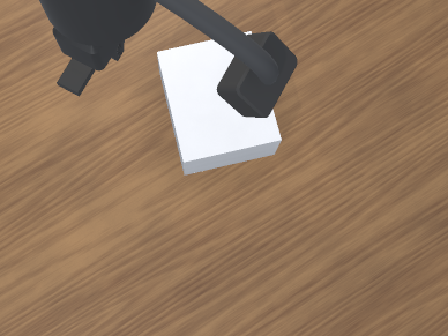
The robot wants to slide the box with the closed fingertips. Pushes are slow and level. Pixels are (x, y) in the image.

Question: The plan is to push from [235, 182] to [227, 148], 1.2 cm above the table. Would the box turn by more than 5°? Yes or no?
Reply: No
